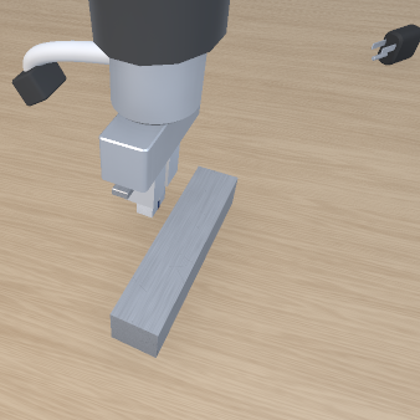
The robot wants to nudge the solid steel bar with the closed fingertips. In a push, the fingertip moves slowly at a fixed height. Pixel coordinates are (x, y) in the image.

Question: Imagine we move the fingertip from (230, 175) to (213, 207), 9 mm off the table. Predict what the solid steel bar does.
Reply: It slides along with almost no turn.
